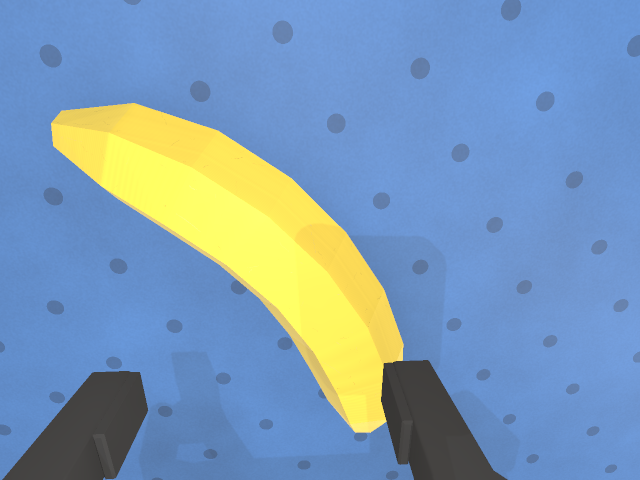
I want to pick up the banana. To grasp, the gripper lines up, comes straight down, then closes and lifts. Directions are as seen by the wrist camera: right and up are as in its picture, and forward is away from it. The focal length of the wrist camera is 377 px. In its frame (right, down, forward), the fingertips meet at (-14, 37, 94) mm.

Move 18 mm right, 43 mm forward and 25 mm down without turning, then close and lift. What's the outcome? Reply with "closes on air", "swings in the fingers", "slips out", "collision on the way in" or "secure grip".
secure grip

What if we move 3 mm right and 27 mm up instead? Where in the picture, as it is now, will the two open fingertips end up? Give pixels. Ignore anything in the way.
(156, 283) and (392, 277)

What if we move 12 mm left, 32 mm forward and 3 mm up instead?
(154, 341) and (331, 335)

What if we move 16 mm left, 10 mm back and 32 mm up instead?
(54, 263) and (320, 257)

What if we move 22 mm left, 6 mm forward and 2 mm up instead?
(71, 372) and (295, 364)

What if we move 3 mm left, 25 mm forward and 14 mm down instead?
(170, 403) and (358, 395)
